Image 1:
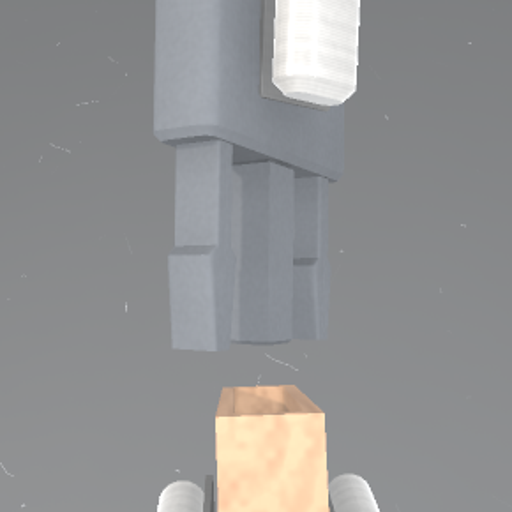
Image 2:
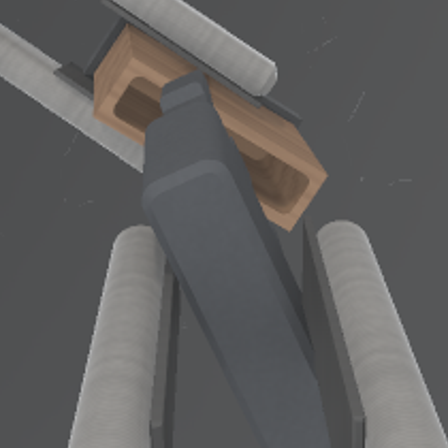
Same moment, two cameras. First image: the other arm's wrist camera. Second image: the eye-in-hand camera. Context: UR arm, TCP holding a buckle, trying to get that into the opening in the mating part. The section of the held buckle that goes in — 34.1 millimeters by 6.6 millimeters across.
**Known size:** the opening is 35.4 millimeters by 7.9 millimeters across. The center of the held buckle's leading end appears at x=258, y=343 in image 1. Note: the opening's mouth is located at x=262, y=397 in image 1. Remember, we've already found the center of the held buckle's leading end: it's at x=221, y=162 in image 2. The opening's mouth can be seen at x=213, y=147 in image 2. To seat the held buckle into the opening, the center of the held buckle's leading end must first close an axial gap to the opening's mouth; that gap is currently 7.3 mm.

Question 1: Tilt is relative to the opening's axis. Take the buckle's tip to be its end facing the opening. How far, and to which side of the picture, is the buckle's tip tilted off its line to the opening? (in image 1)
3.0° to the left

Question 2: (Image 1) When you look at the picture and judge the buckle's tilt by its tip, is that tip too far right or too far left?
The tip is too far left.

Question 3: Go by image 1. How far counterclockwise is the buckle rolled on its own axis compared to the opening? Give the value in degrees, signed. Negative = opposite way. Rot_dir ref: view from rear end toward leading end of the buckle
-32.3

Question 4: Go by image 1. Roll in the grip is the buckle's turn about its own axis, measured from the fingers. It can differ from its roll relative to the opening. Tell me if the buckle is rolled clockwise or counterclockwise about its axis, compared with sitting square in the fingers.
counterclockwise

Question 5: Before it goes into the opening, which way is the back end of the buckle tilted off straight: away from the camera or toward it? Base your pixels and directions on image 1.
The back end is tilted 2.8° toward the camera.

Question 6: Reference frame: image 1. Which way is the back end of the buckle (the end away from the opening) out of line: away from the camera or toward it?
Toward it
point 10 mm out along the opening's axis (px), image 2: x=222, y=170
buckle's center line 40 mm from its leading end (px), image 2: x=248, y=307
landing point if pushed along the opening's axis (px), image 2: x=214, y=145
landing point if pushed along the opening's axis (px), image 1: x=260, y=397
